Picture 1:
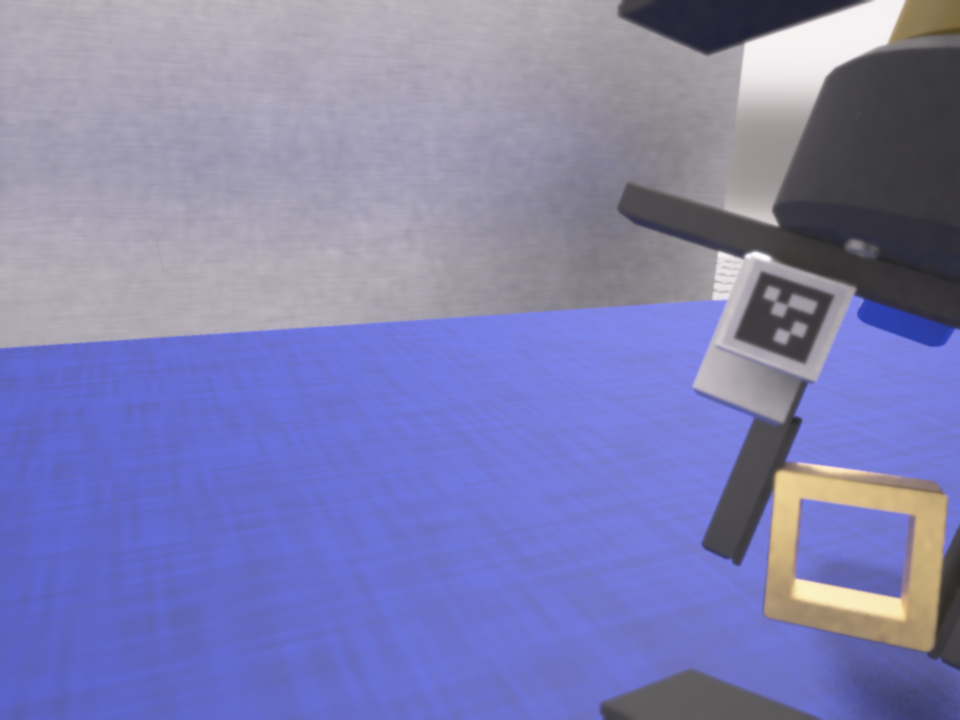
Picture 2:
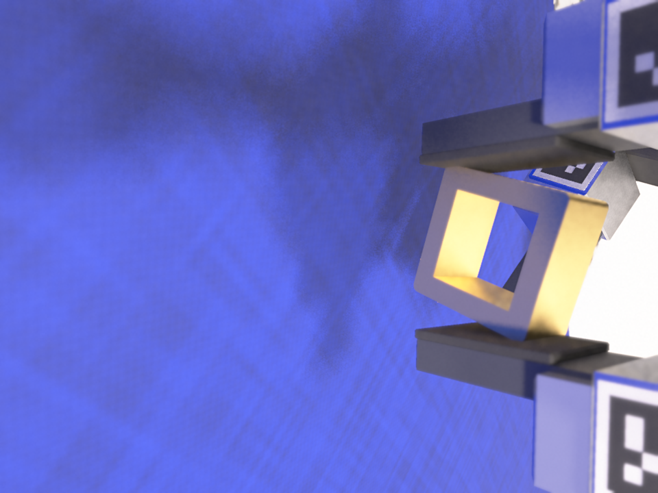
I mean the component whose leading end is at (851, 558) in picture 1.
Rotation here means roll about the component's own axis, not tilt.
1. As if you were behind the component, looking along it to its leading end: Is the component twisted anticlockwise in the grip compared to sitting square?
no
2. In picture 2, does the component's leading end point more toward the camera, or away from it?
away
